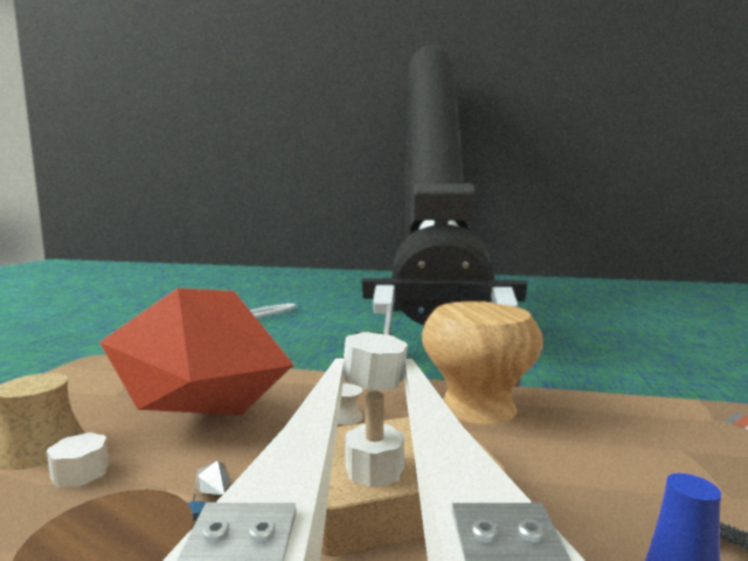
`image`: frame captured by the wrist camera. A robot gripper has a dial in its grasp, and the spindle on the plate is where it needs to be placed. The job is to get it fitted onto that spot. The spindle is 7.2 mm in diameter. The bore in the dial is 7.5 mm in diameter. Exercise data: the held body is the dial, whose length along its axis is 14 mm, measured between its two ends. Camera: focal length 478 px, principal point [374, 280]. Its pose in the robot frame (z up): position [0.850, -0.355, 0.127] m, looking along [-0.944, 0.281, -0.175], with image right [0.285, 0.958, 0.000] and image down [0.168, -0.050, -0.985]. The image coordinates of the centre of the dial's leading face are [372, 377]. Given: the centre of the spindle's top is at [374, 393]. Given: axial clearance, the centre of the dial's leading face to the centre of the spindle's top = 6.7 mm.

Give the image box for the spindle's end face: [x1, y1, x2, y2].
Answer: [367, 390, 381, 396]

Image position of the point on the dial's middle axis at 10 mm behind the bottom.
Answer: [375, 352]

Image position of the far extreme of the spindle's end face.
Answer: [374, 390]

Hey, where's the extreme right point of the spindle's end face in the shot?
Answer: [381, 393]

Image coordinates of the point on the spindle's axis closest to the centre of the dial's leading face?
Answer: [374, 376]

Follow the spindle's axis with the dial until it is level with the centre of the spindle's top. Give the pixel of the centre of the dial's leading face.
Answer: [372, 394]

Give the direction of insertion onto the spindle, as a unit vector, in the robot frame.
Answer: [0.00, 0.00, -1.00]

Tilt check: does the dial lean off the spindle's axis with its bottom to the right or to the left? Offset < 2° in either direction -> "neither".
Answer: left

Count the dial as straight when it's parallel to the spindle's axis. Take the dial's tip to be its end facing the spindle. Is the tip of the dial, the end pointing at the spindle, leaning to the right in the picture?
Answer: No

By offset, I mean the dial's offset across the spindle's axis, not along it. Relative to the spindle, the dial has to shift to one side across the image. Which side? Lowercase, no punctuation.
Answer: right

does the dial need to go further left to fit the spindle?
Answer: no

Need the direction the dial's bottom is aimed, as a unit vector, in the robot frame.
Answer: [-0.05, -0.10, -0.99]

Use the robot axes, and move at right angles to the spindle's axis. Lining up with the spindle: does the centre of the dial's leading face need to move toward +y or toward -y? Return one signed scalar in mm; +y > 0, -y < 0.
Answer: 1

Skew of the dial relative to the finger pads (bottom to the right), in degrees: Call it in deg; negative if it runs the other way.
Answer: -6.3

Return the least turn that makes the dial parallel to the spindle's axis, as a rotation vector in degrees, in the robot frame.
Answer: [6, -3, 0]
